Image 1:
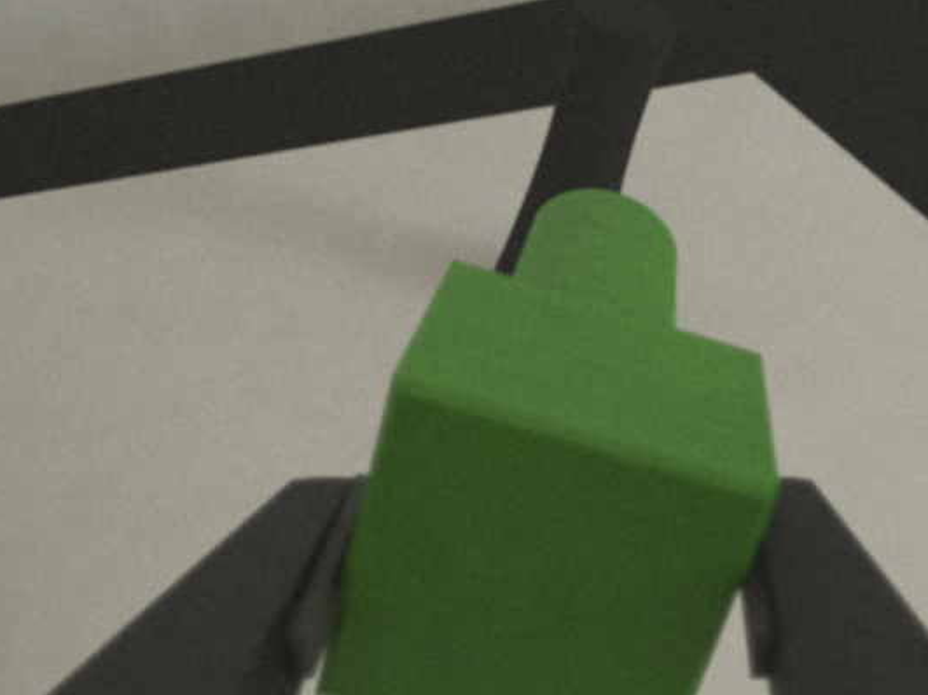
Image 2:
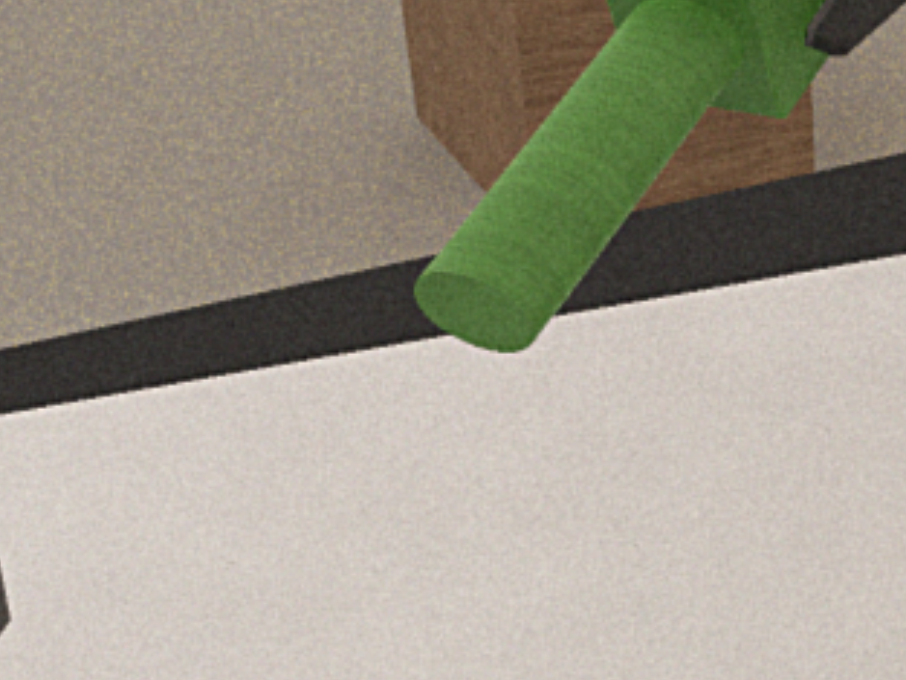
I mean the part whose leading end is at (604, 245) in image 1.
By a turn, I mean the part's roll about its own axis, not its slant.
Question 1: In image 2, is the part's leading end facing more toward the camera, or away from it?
toward
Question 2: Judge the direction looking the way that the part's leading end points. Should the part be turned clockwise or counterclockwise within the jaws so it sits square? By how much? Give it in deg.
counterclockwise, 17 deg
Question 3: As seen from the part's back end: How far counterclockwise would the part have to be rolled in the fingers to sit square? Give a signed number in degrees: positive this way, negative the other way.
17
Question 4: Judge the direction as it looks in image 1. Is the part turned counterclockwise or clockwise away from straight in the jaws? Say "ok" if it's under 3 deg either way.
clockwise
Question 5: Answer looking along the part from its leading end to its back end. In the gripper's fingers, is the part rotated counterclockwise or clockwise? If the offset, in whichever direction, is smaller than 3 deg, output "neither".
counterclockwise
